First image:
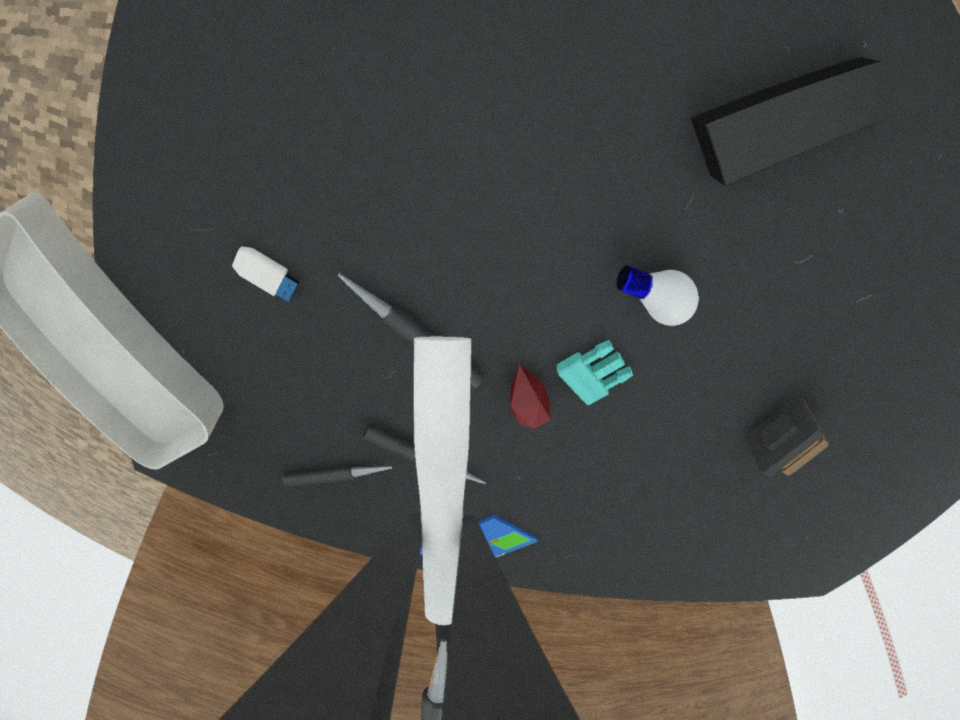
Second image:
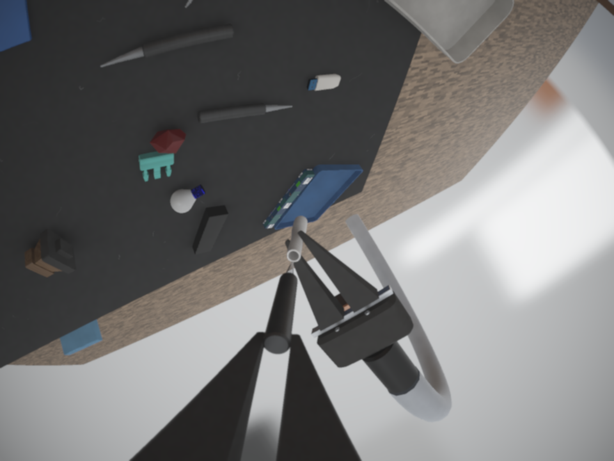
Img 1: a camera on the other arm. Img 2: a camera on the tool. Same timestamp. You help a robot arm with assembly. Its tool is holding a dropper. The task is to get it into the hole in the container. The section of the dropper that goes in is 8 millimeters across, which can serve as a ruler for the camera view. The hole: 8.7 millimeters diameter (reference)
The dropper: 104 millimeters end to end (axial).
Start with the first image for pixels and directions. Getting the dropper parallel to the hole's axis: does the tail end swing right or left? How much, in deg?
Right, 4.8°
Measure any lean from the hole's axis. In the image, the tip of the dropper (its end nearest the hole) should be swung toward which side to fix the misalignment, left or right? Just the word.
left
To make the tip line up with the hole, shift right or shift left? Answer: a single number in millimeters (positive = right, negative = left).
0.1
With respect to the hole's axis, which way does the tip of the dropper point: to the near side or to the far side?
Near side
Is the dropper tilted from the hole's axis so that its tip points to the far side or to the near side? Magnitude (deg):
Near side, 4.6°
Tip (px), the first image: [443, 640]
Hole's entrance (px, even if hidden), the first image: [443, 614]
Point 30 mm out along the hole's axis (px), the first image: [445, 674]
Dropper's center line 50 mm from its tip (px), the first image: [436, 715]
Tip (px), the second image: [292, 262]
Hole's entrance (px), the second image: [293, 255]
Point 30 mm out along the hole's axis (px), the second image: [289, 273]
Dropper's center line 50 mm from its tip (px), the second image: [286, 291]
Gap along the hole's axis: 12.3 mm
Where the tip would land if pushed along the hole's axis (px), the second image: [293, 255]
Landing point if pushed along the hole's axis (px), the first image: [443, 613]
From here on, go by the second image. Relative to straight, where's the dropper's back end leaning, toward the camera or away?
It's leaning toward the camera.
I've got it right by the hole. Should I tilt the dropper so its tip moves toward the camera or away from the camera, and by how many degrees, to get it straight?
Tip toward the camera, 6.6°
